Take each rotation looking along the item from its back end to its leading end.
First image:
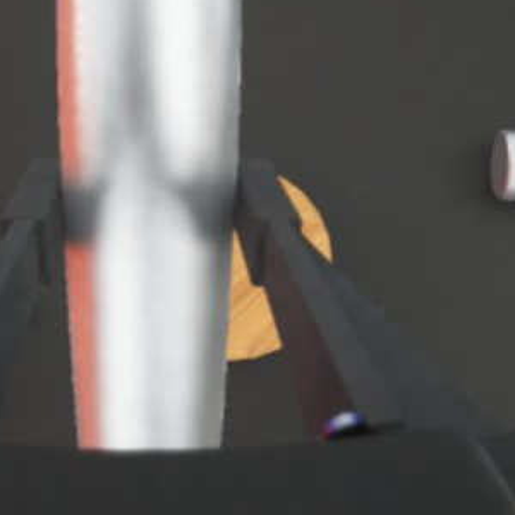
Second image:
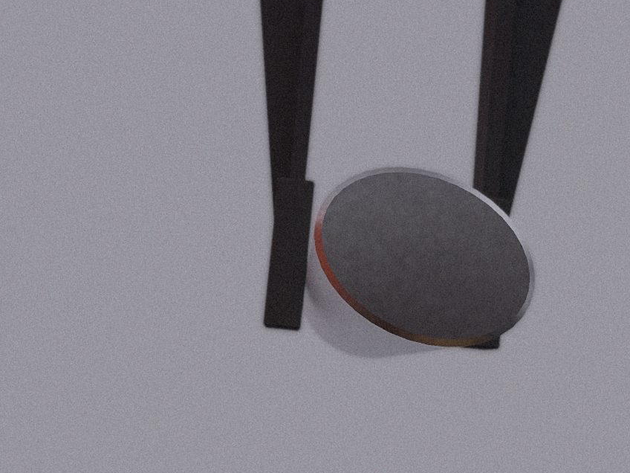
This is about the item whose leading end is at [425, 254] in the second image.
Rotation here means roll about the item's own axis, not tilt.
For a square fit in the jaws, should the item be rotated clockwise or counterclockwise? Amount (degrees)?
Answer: clockwise, 19°
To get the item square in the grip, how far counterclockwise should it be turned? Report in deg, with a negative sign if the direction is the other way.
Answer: -19
